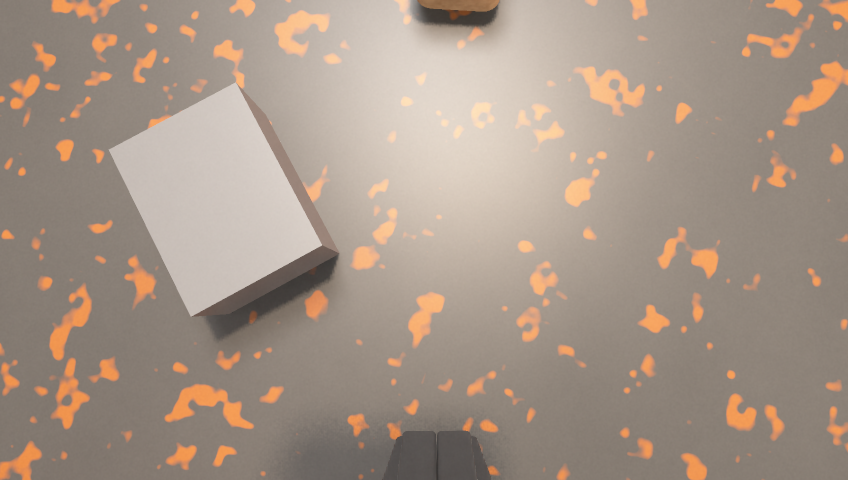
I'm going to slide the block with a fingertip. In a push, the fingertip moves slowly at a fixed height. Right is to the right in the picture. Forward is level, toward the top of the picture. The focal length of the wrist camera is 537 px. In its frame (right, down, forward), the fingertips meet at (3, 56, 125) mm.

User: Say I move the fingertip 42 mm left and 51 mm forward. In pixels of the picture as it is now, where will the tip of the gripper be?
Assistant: (265, 258)

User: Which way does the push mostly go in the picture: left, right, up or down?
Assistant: up

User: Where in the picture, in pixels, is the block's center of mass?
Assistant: (232, 205)

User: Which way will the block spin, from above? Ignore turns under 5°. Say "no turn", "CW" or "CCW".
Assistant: no turn
